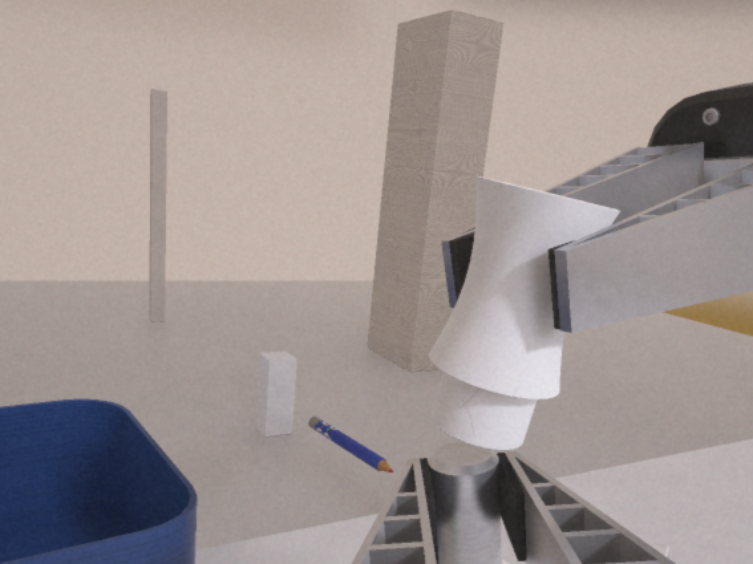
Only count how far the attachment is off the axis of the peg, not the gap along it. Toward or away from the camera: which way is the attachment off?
Toward the camera
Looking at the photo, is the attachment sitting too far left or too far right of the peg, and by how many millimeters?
Too far right, 3.6 mm
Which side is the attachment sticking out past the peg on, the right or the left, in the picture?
right
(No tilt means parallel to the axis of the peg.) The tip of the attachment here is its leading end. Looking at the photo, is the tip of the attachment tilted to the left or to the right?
To the left.
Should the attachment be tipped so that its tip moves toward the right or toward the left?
Its tip should move toward the right.
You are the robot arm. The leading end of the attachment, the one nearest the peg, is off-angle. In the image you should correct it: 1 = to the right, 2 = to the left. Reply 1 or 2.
1
